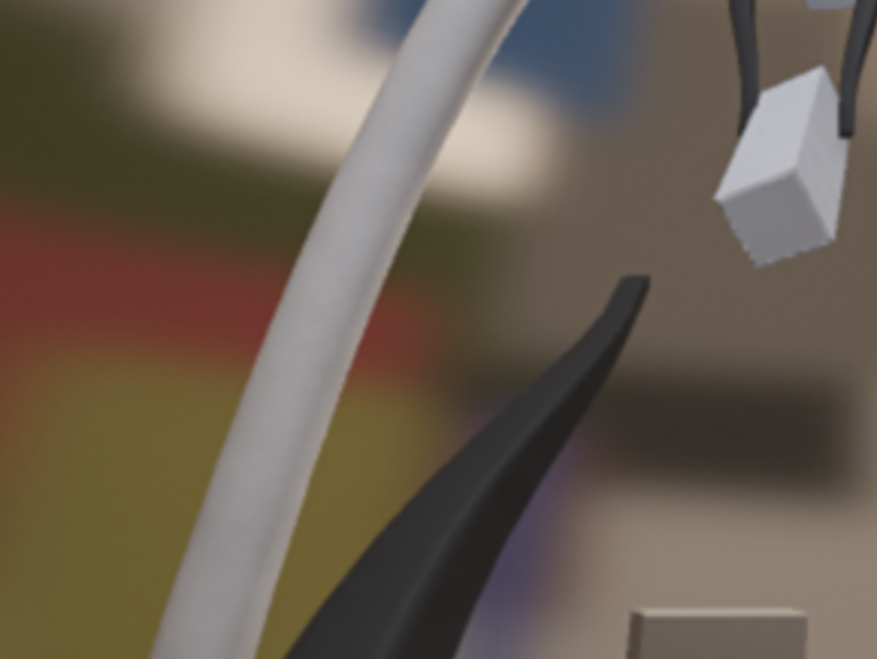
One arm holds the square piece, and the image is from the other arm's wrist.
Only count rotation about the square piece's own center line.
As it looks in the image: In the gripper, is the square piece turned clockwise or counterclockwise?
counterclockwise
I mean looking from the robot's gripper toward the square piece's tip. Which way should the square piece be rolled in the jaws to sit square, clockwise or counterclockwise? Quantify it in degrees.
22° counterclockwise
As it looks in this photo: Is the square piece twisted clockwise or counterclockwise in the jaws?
counterclockwise
